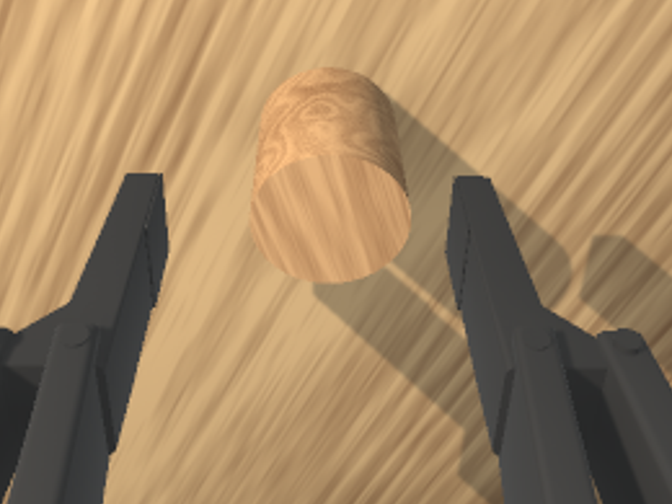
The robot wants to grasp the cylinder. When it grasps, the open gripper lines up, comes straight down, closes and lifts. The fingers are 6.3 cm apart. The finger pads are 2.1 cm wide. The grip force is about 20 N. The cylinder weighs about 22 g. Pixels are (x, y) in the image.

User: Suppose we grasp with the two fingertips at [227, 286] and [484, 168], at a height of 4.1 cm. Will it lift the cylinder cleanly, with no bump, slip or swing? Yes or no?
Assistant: No
